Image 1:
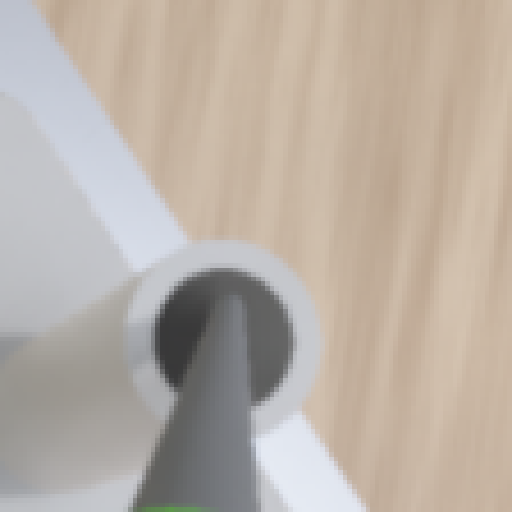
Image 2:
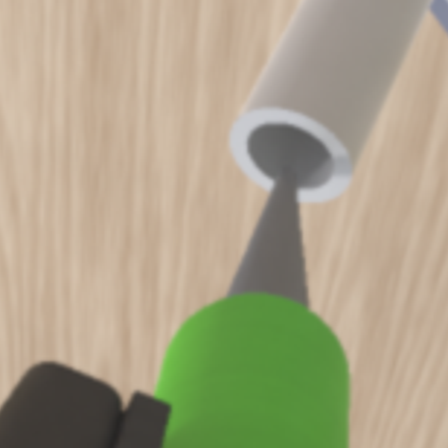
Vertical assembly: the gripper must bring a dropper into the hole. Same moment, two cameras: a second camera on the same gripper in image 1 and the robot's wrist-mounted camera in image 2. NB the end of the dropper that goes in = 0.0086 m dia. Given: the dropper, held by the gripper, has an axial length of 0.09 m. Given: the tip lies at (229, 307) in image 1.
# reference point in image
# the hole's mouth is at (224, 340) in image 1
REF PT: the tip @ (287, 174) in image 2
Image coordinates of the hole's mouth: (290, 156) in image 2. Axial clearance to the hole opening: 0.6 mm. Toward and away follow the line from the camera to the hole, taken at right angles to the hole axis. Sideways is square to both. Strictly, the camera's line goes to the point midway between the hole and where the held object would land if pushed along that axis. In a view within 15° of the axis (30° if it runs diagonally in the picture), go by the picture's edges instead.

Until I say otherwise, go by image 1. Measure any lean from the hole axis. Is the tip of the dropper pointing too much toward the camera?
No

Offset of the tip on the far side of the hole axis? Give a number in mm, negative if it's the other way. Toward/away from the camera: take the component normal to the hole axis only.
1.0

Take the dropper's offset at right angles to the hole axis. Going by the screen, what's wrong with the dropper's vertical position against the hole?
It's high

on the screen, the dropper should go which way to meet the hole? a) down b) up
a

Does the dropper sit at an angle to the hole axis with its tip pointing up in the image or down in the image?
up

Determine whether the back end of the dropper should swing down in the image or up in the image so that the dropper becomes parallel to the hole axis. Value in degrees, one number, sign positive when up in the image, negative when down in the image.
17
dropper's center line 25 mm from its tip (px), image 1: (203, 472)
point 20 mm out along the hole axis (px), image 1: (314, 299)
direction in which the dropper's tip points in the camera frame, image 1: [0.00, -0.23, 0.97]
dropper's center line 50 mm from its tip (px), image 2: (250, 418)
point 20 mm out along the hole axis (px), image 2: (212, 312)
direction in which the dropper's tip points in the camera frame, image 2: [0.00, -0.23, 0.97]
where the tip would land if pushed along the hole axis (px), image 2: (289, 170)
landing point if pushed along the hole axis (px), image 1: (227, 308)
